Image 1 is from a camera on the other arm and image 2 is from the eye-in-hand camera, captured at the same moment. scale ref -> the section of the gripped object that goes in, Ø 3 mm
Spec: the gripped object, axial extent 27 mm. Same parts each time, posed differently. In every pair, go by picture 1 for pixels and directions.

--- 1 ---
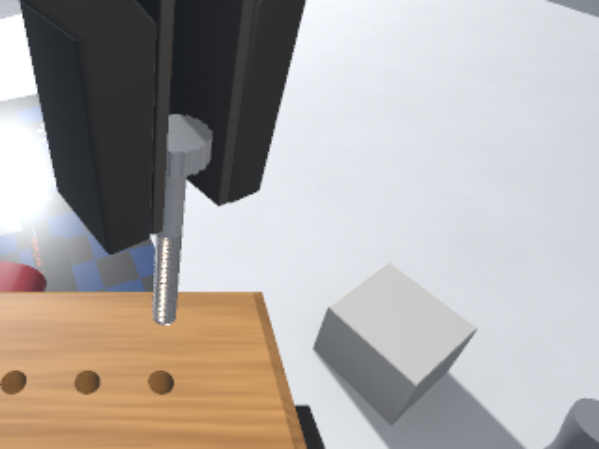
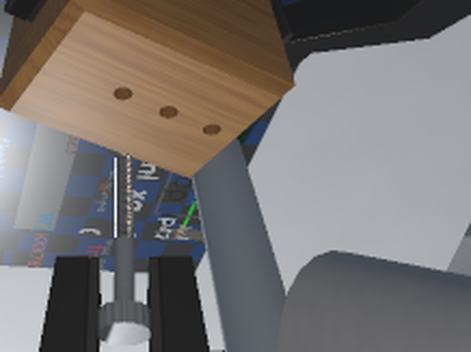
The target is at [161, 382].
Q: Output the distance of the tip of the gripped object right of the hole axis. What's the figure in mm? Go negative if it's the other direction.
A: 0

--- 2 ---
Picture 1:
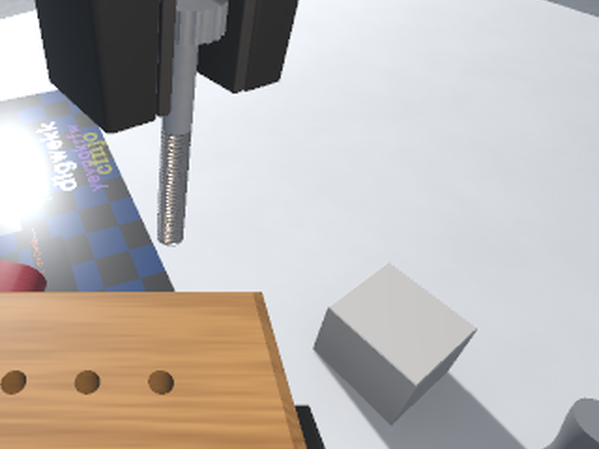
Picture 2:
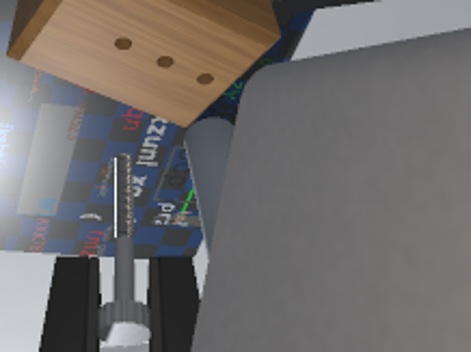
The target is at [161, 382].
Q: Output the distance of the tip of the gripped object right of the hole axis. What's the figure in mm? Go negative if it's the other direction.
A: 0

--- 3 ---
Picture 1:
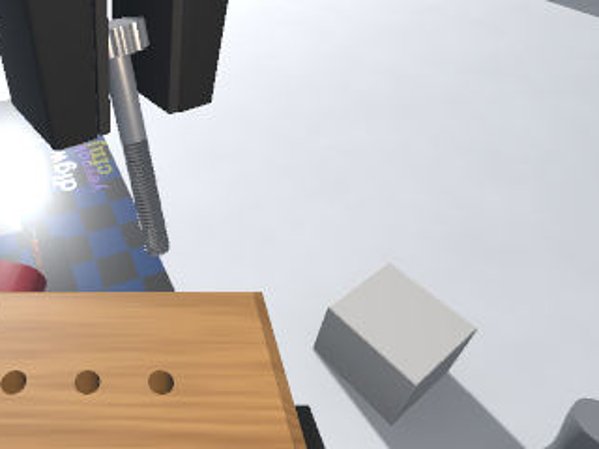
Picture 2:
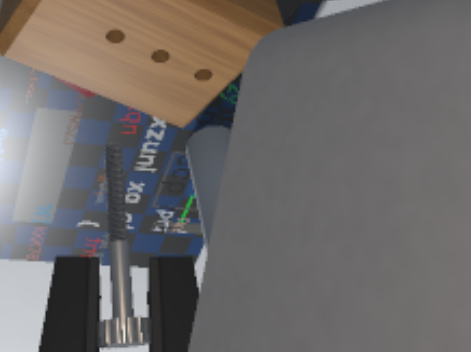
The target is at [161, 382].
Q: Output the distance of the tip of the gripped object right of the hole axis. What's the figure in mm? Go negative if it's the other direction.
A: -1

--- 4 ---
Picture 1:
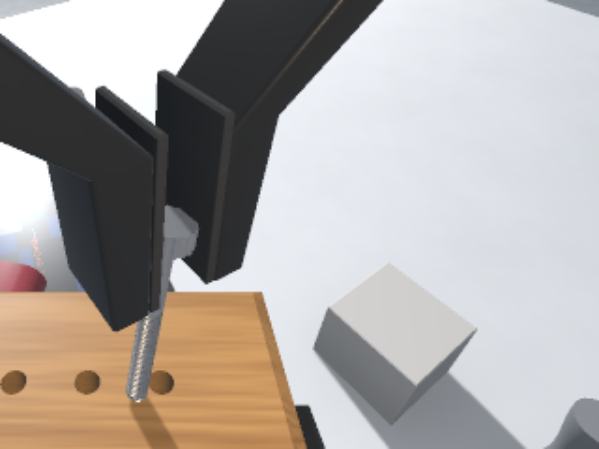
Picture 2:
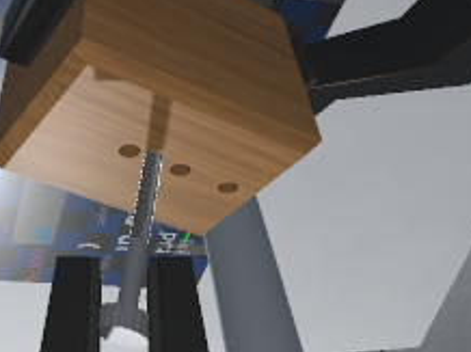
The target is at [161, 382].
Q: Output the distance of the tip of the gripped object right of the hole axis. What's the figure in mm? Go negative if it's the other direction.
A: -3

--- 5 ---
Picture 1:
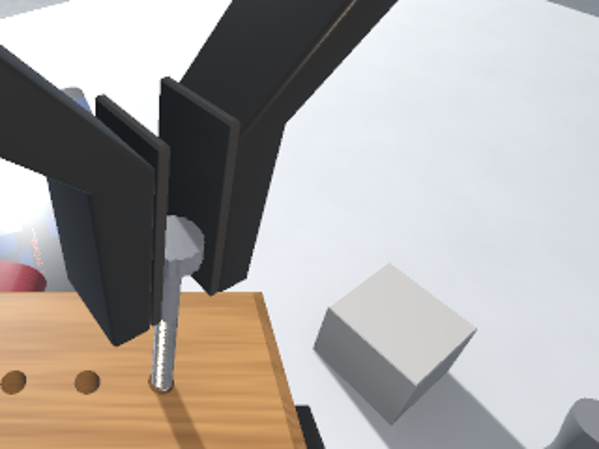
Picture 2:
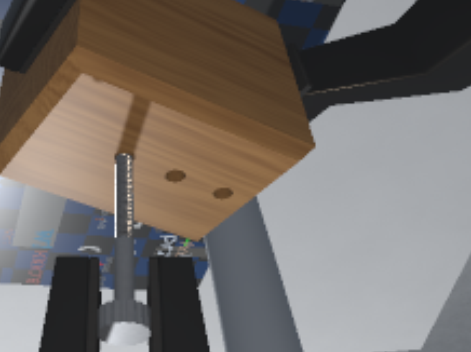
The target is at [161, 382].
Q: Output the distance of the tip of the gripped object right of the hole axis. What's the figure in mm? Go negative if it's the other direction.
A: 0

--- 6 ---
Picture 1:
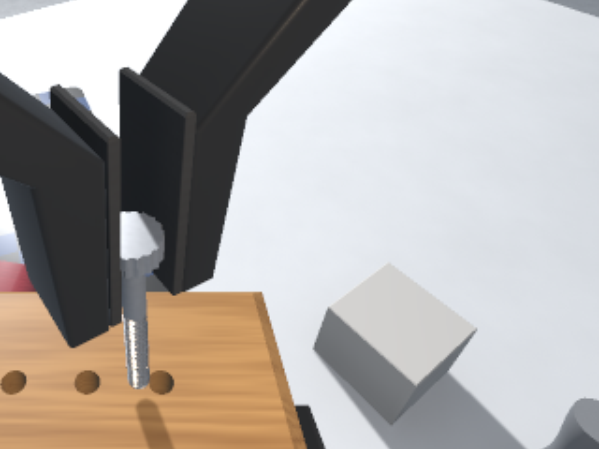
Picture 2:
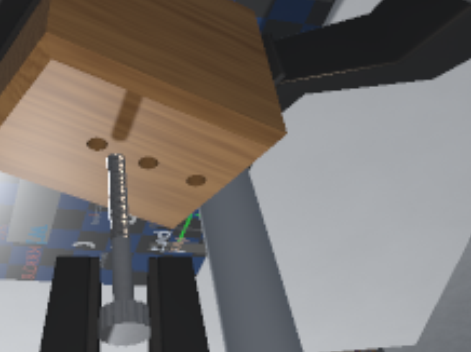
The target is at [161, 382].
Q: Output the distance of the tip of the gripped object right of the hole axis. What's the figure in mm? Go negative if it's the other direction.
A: -3
